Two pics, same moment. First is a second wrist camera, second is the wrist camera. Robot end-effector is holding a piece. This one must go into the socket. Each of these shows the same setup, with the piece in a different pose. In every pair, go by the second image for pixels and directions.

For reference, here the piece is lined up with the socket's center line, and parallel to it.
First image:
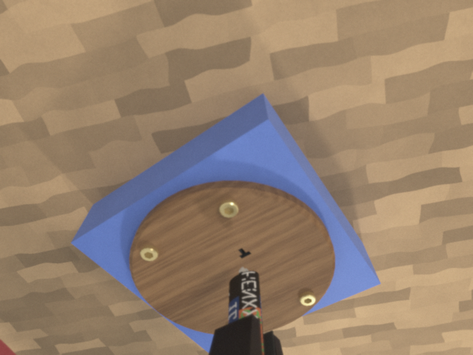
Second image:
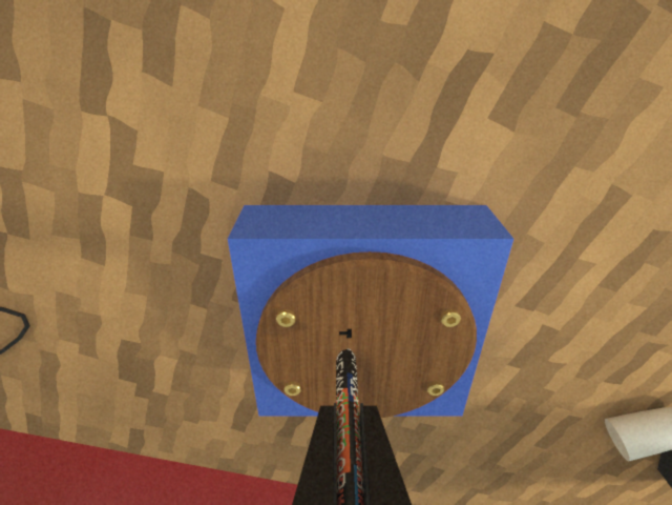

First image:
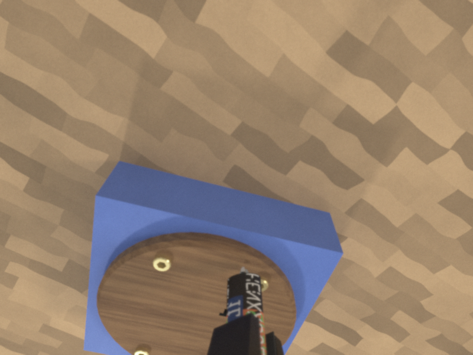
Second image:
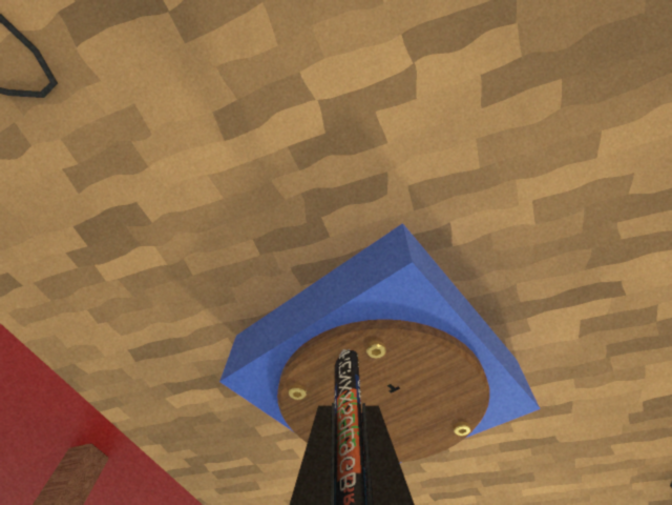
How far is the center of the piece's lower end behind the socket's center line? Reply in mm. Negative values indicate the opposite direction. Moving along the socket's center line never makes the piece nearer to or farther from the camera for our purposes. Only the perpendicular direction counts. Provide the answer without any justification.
-23

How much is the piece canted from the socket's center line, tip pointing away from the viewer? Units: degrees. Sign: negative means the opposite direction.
0
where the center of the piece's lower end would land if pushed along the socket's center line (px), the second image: (345, 347)
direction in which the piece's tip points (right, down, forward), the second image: [0.00, -0.53, 0.85]

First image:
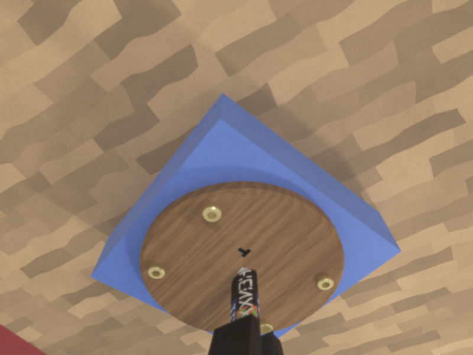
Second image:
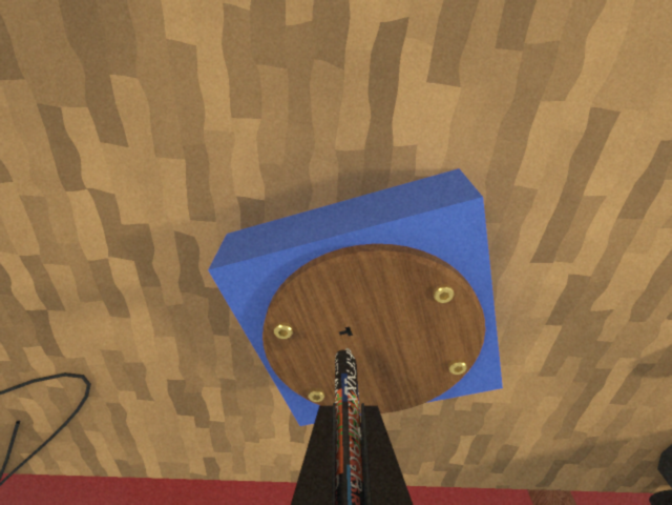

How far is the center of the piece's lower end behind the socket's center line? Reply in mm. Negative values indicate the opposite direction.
0

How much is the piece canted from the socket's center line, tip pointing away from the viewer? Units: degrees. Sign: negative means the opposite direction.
0
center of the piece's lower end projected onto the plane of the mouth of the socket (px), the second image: (345, 332)
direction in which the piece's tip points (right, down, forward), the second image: [0.00, -0.53, 0.85]

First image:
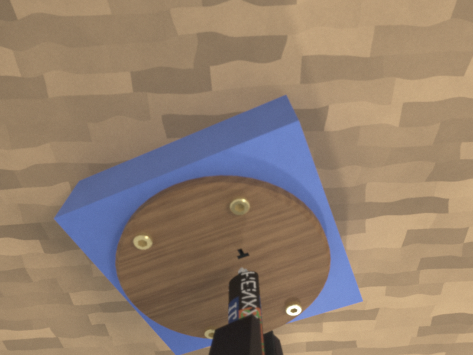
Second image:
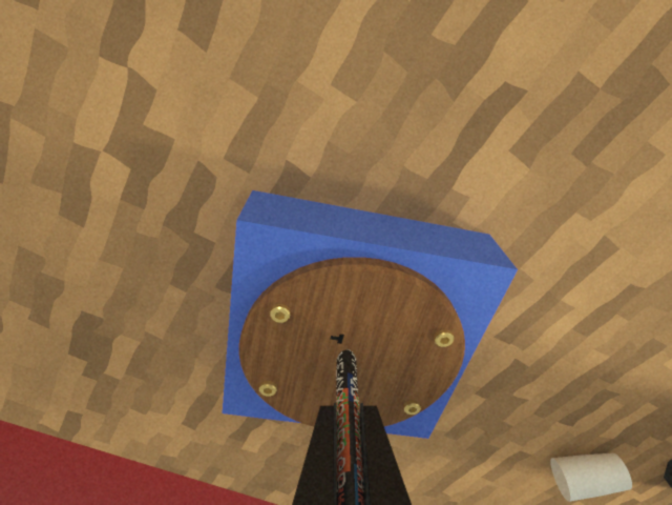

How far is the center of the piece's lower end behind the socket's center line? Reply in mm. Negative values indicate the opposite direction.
2

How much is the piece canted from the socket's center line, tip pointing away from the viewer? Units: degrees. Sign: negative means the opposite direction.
-1
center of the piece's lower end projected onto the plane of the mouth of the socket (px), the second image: (345, 342)
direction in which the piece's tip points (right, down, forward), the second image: [0.00, -0.52, 0.86]

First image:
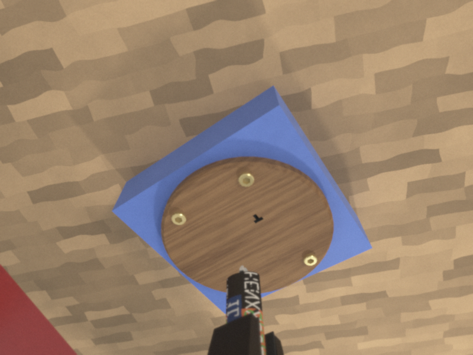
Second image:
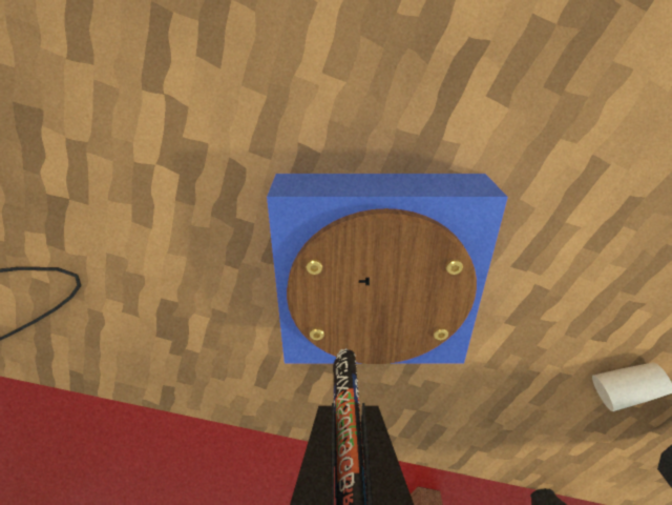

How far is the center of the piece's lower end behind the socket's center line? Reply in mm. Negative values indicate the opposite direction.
2

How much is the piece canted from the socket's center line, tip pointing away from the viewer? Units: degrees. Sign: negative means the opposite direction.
0
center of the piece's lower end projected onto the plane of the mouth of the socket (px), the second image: (342, 285)
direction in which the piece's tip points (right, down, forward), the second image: [-0.02, -0.53, 0.85]

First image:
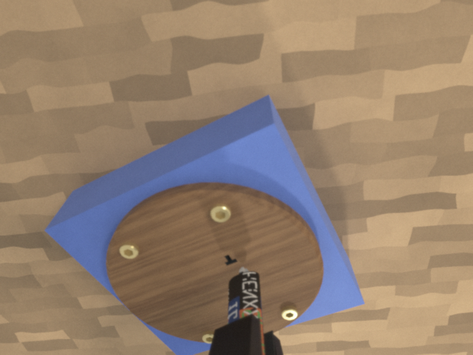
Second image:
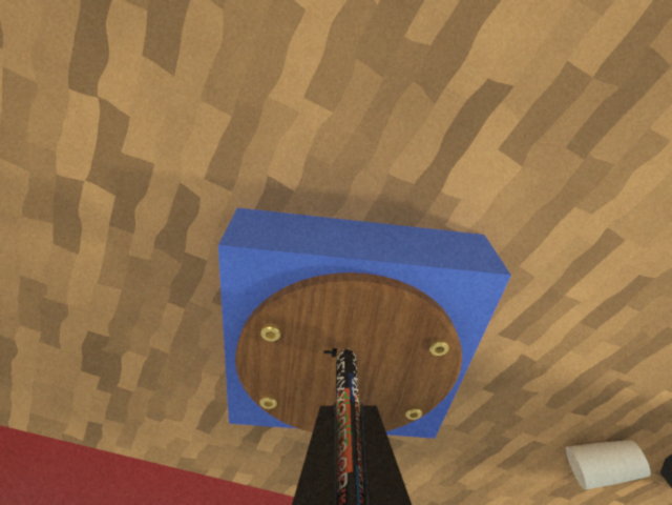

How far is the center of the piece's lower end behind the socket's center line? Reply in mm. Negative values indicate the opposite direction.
-3

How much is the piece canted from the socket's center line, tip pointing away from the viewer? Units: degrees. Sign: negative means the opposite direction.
1
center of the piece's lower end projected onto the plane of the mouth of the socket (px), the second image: (345, 347)
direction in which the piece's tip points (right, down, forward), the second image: [0.00, -0.53, 0.85]
